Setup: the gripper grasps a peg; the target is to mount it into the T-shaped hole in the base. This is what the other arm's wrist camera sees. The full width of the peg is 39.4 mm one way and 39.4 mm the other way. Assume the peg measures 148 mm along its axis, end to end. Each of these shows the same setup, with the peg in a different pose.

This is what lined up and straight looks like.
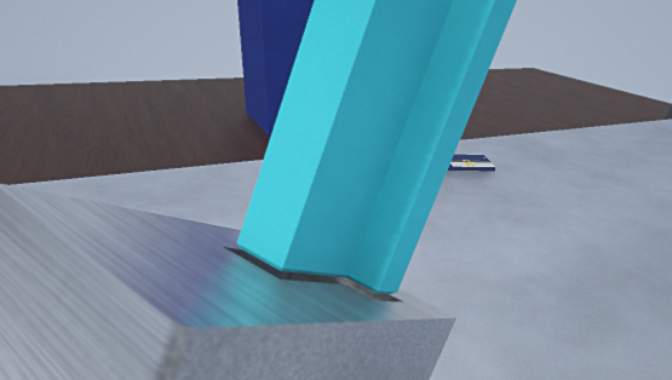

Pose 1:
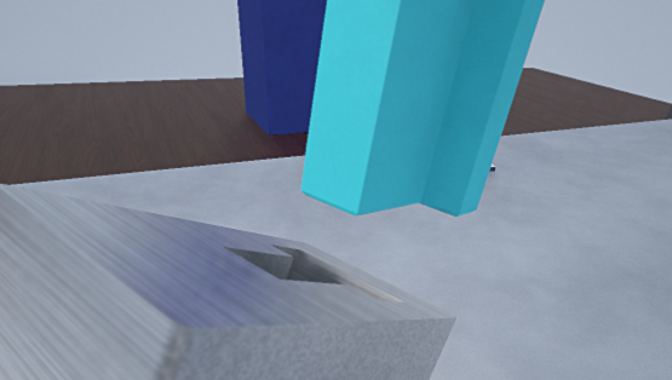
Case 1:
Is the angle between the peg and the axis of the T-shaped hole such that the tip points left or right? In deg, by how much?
right, 9 deg
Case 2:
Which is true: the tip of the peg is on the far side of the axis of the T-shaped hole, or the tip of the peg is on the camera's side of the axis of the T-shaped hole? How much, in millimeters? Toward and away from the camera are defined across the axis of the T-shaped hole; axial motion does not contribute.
camera's side, 7 mm

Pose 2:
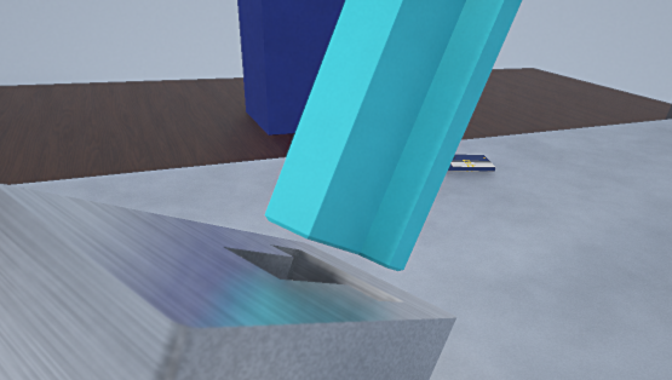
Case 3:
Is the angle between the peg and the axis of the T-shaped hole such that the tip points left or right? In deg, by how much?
left, 2 deg
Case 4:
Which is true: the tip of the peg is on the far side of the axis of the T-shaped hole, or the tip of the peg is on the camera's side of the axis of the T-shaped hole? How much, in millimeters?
far side, 14 mm

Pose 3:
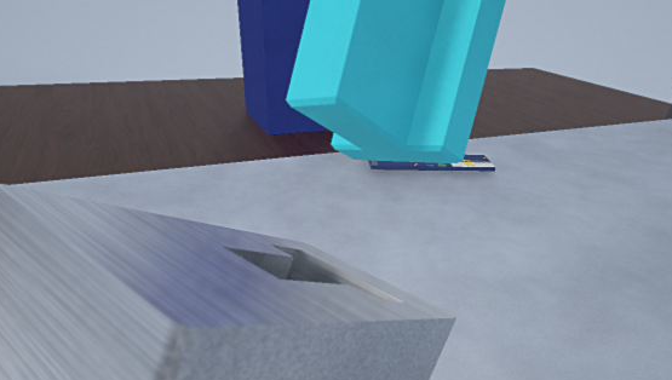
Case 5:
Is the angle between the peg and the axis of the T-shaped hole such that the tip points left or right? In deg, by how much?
right, 6 deg
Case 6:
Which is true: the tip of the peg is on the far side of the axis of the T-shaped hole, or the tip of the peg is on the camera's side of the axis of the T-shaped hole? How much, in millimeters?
camera's side, 1 mm

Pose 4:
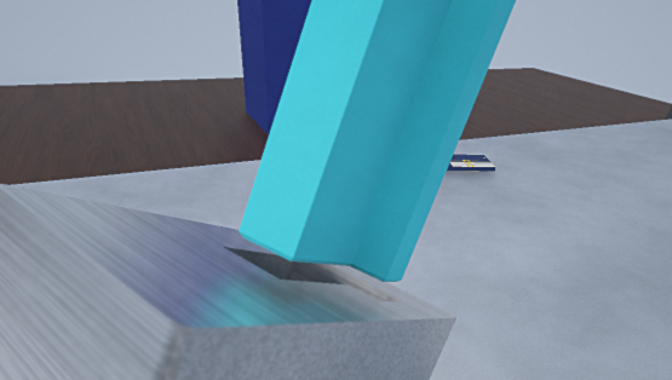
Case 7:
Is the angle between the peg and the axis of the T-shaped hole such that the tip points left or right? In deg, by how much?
0 deg
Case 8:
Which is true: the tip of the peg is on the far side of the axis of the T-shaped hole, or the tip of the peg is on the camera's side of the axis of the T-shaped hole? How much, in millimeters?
camera's side, 6 mm

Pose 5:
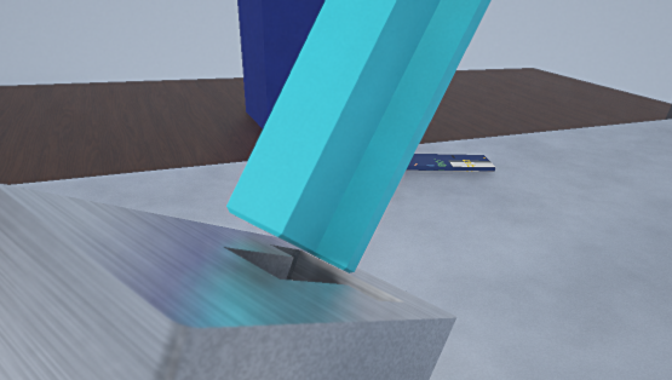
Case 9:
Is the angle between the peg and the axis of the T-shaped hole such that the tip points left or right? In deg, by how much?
left, 7 deg
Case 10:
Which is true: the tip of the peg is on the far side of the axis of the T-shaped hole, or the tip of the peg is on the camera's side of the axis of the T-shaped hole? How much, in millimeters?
far side, 8 mm

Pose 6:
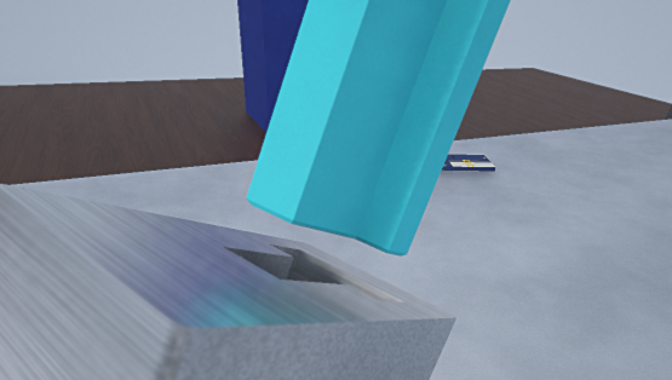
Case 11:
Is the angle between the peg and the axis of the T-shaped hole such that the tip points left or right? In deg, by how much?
0 deg
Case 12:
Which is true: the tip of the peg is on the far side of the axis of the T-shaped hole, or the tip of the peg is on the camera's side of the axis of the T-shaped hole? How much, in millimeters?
far side, 1 mm

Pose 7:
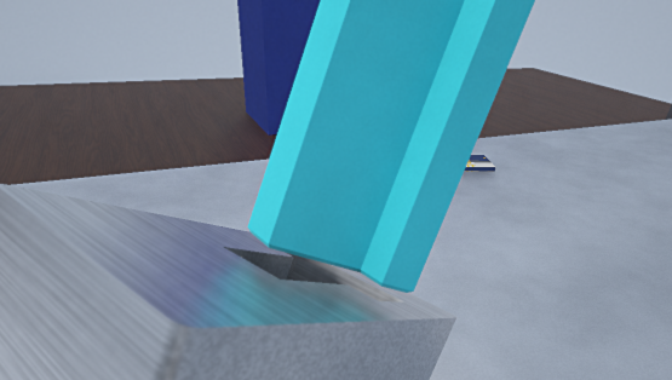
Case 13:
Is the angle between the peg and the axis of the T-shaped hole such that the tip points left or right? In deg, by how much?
0 deg
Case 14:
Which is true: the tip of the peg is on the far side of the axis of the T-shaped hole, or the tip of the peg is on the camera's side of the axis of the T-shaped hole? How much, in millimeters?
0 mm
